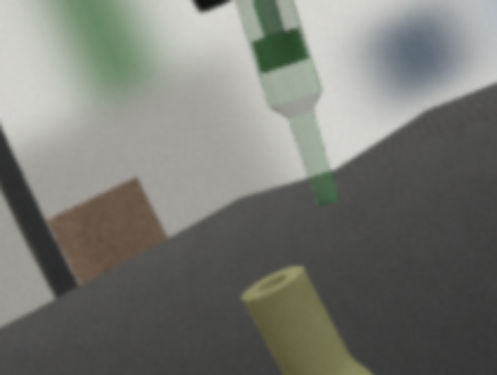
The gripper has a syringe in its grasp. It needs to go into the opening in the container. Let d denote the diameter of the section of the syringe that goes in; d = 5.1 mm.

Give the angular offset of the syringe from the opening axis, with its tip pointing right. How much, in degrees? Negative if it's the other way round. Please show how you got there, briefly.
Tip at (328, 201)
30 mm back along its center line: (279, 47)
If it were straight, that would be at (254, 57)
The difference has a component of 26.2 px right
At about 5.41 px/mm, that's 26.2 / 5.41 = 4.8 mm
Its back end leans asin(4.8 / 30) = 9° that way, so its tip points left
So: -9
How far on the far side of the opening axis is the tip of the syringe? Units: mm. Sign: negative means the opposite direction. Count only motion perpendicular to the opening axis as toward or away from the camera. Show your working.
Tip at (328, 201), opening at (272, 283)
Gap along the axis ≈ 6.7 mm
Pushed straight in, it lands at (344, 232)
Its miss has a component of 11.7 px away from the camera
Scale that way ≈ 1.24 px/mm
Offset = 11.7 / 1.24 = 9.4 mm
So: 9.4
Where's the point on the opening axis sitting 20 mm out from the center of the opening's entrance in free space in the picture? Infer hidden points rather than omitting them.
(218, 181)
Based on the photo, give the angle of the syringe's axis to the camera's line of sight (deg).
79
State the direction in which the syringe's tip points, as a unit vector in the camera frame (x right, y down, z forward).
[0.30, 0.95, -0.07]
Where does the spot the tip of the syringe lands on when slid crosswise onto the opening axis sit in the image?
(254, 249)
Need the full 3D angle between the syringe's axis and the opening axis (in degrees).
9
